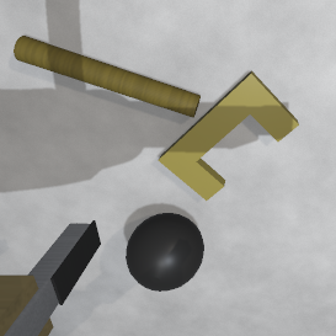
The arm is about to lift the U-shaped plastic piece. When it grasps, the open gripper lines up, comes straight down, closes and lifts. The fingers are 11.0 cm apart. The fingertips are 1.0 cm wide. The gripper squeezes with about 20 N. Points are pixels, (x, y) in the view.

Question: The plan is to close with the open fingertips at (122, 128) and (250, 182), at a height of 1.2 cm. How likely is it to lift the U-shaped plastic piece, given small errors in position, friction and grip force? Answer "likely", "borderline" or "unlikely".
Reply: borderline
